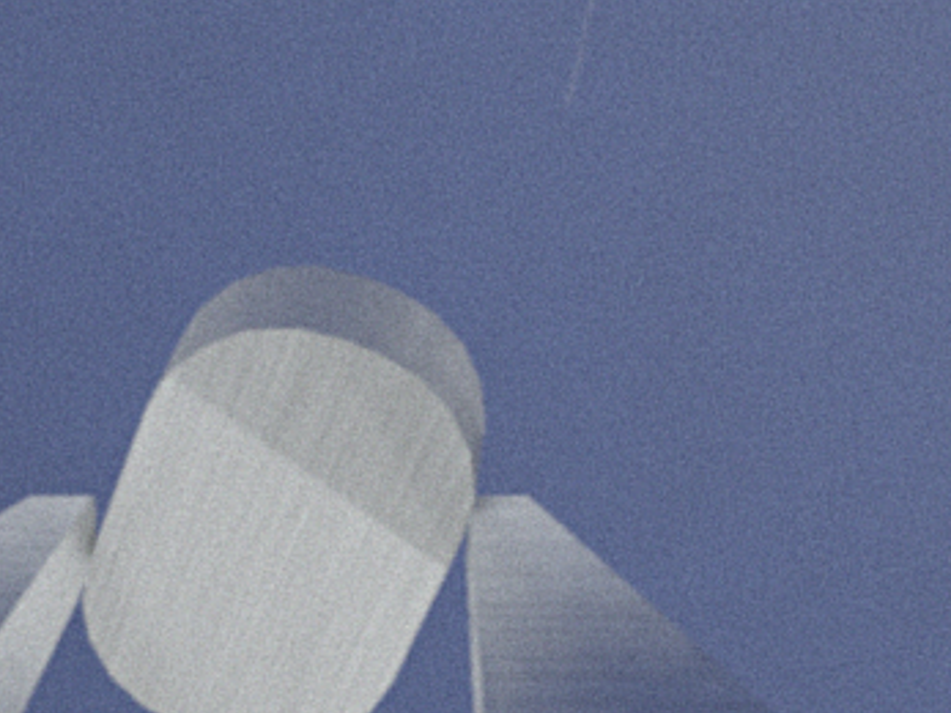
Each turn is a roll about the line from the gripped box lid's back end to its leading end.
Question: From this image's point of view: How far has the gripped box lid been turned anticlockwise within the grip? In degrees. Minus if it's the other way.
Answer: -22
